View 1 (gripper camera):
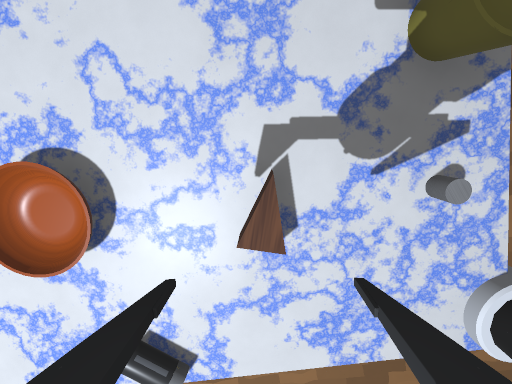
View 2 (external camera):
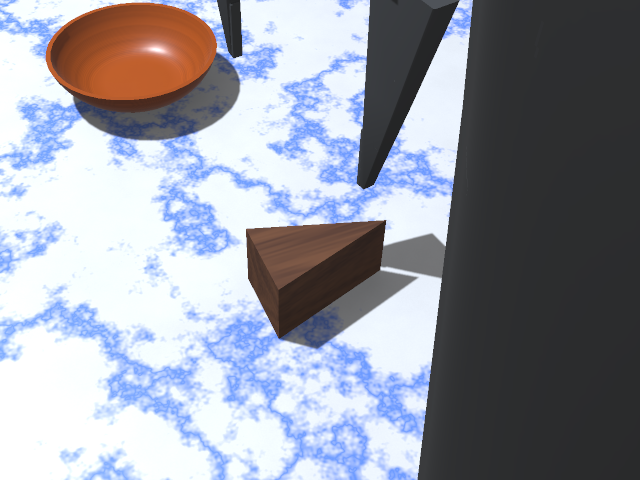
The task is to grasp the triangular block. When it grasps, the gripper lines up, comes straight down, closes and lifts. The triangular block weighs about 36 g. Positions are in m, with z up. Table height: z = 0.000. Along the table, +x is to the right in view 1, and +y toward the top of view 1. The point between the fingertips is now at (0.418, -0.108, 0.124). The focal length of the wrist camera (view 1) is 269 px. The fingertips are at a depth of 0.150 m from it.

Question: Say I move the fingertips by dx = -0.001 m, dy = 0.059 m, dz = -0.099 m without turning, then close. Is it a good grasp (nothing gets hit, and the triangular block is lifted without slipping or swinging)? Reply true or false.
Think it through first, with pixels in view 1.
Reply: Open fingertips: (206, 163) and (319, 161)
Their height above the table: 0.025 m
Way in: clear.
Between the pads: nothing. They close 0.006 m to the side of it.
Answer: false

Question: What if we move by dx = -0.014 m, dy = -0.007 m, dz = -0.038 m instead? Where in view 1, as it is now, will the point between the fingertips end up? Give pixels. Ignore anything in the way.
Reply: (243, 263)

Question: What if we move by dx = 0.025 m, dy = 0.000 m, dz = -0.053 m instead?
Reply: (296, 245)

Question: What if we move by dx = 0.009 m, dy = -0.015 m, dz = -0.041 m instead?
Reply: (276, 272)

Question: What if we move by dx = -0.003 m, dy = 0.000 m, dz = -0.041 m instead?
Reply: (259, 252)

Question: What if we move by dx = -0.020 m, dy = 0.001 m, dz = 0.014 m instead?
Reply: (225, 293)

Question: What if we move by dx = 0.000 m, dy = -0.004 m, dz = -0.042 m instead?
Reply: (263, 256)

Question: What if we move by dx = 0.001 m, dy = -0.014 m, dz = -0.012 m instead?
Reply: (265, 293)

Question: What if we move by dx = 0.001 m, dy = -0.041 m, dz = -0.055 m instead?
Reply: (265, 293)
